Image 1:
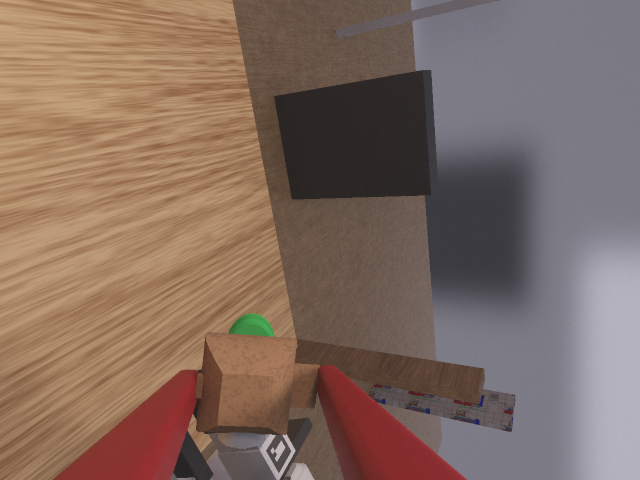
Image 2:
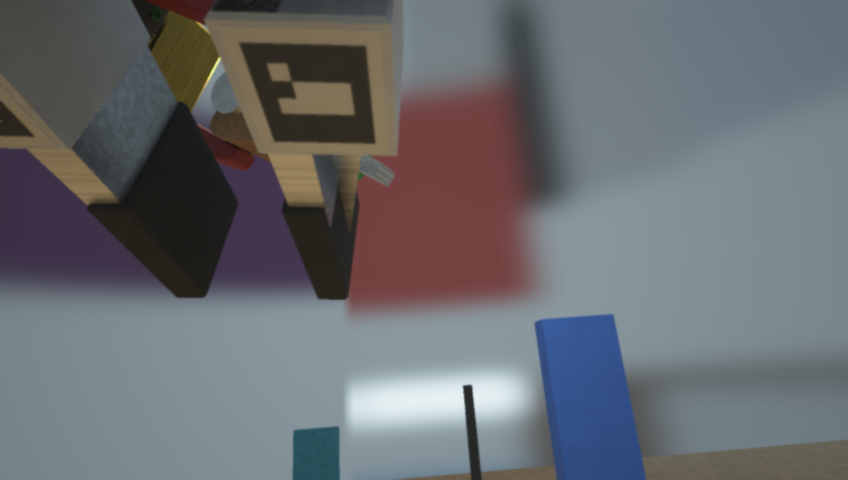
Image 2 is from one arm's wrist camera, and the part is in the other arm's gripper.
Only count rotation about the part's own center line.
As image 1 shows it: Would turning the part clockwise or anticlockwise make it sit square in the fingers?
anticlockwise
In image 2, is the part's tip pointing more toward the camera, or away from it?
toward
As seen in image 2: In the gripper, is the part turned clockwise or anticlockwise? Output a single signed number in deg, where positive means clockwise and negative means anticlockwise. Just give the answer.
-5
